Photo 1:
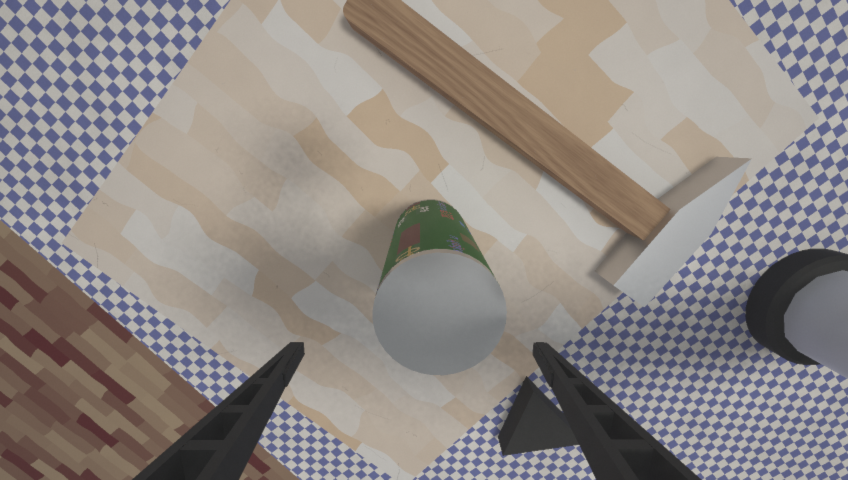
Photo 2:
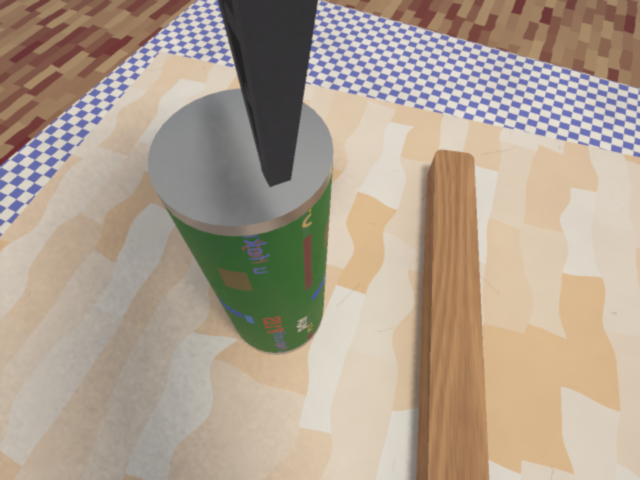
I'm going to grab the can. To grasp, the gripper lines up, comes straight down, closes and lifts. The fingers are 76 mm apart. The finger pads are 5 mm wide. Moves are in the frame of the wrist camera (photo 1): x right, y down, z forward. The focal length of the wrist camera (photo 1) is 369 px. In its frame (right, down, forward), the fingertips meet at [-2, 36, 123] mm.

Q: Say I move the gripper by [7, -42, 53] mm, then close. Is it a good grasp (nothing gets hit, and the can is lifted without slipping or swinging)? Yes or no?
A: No
